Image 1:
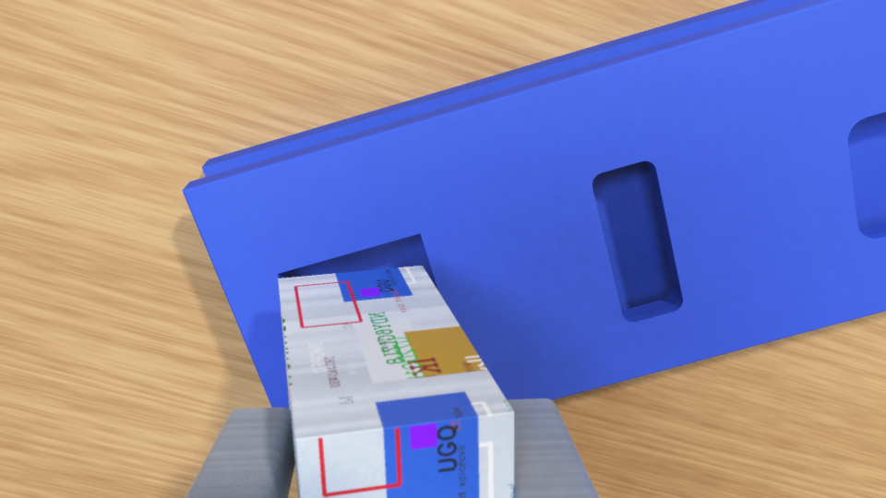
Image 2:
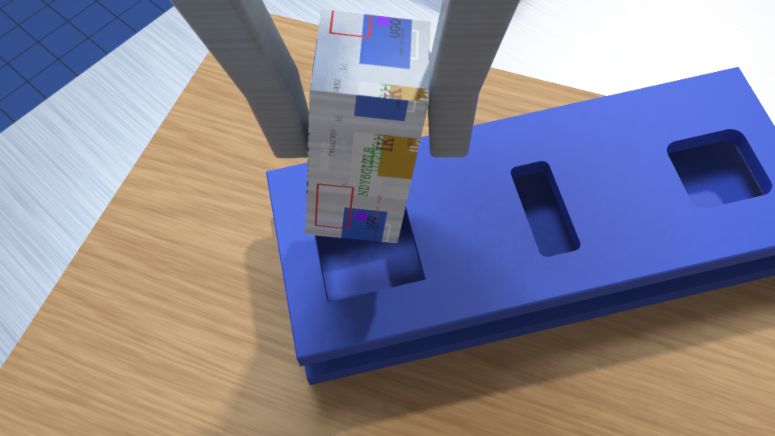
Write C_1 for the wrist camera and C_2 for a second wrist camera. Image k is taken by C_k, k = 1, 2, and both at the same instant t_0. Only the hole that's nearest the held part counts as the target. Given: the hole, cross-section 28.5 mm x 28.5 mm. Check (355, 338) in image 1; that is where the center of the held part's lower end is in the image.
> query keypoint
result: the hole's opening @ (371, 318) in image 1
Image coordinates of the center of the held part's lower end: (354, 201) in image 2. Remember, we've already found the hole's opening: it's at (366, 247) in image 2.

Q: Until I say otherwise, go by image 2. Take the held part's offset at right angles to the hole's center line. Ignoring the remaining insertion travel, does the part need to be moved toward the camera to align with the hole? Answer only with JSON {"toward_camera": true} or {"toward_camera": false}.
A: {"toward_camera": true}
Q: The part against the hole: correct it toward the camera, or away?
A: toward the camera
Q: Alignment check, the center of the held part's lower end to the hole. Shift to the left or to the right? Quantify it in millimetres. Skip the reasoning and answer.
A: right, 0.6 mm
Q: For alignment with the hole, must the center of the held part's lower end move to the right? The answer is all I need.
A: yes
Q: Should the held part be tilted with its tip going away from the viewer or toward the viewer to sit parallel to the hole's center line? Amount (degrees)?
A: away, 1°
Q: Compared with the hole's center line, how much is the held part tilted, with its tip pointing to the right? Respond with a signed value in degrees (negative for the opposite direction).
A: -11
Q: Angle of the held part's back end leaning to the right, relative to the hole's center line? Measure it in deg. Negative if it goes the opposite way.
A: 11
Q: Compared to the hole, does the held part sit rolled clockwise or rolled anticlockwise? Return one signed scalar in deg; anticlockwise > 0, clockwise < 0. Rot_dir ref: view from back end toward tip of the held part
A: -15
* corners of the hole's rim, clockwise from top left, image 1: (277, 273), (420, 233), (460, 361), (325, 398)
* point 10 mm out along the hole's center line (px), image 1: (369, 341)
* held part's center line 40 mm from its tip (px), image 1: (390, 453)
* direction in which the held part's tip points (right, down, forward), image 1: [-0.21, -0.28, 0.94]
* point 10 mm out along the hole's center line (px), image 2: (363, 230)
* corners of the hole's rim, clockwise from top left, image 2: (311, 217), (403, 196), (425, 279), (327, 302)
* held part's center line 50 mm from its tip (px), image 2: (370, 72)
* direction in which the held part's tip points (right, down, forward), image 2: [-0.11, 0.55, 0.83]
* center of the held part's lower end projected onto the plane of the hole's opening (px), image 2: (361, 233)
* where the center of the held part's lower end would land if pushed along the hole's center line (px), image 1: (360, 296)
